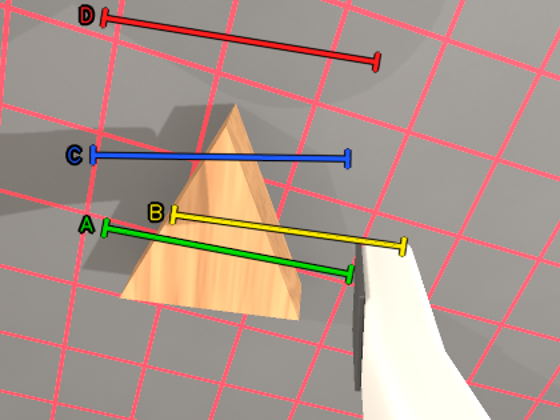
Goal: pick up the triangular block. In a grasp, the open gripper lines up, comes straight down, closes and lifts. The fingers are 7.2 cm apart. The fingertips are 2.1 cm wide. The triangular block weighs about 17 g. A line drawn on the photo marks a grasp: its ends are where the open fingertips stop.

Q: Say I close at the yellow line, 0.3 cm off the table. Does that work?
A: No
